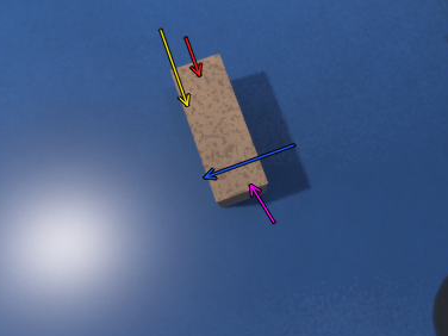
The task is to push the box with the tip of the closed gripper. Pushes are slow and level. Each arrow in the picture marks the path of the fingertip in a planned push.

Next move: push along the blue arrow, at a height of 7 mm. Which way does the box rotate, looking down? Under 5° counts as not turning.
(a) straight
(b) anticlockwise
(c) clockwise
c
